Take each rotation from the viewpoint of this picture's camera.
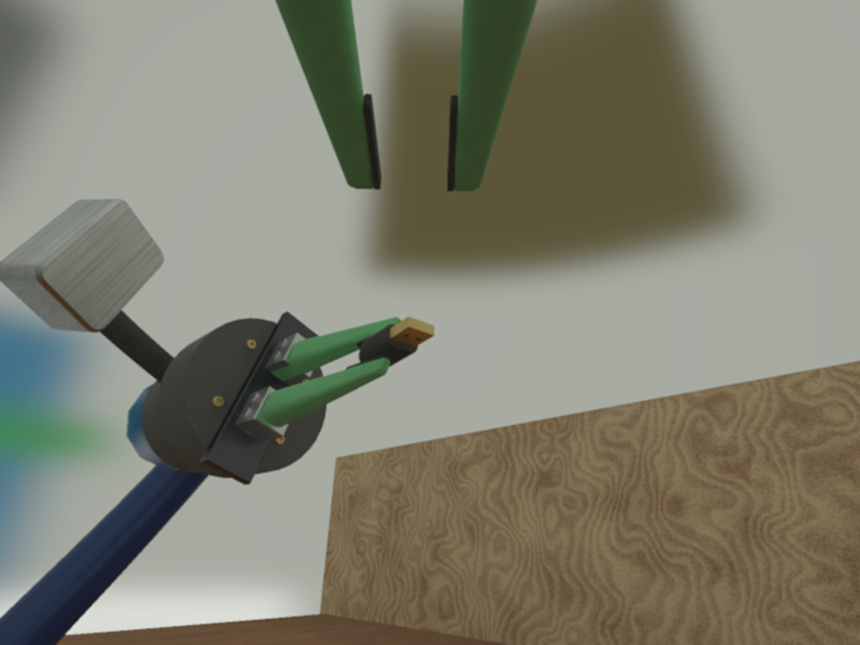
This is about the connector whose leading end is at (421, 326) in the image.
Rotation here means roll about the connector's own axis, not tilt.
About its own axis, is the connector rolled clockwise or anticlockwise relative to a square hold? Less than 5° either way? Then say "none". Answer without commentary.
Anticlockwise

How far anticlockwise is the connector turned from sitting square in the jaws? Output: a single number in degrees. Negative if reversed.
+17
